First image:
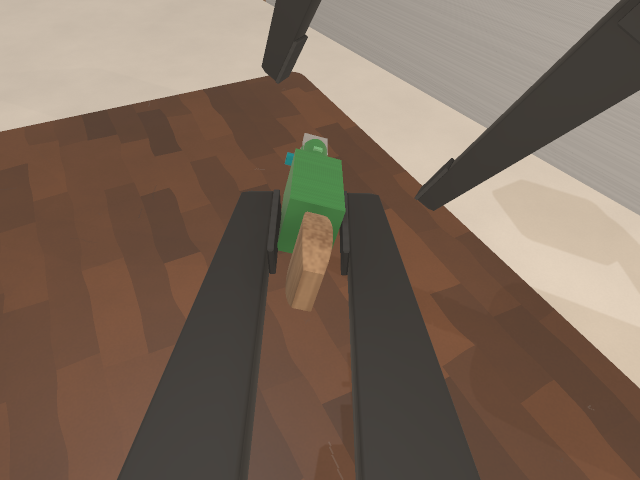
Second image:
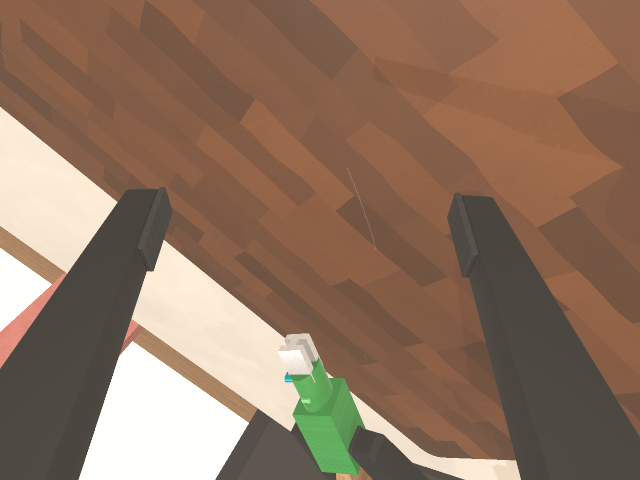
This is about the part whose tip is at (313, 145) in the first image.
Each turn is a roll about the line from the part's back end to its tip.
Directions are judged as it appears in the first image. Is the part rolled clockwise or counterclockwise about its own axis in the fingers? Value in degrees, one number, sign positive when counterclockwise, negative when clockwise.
-14

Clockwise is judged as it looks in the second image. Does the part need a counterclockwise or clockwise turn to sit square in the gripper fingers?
clockwise

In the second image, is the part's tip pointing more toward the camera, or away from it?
toward
